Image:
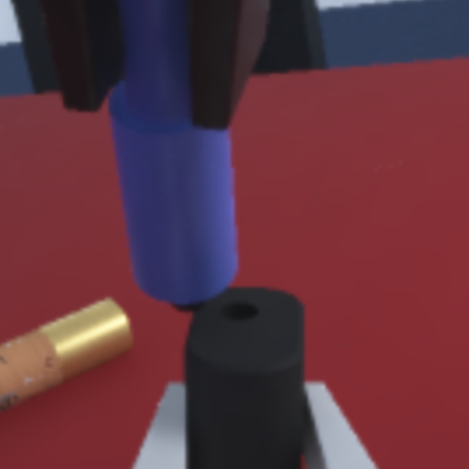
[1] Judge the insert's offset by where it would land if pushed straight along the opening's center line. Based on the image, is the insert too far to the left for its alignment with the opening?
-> Yes
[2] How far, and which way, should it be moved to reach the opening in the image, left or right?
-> 6.8 mm right
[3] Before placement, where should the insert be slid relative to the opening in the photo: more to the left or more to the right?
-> It should be slid more to the right.
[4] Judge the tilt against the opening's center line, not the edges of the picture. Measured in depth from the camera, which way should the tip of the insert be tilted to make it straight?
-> Toward the camera
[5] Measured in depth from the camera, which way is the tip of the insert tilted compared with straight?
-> Away from the camera
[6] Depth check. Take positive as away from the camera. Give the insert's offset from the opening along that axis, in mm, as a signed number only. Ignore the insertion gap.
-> +1.9
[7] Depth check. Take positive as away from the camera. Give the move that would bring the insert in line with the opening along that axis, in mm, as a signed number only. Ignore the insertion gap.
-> -1.9
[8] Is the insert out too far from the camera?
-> Yes
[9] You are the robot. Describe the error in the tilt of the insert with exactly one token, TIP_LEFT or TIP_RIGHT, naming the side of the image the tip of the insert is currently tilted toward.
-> TIP_RIGHT
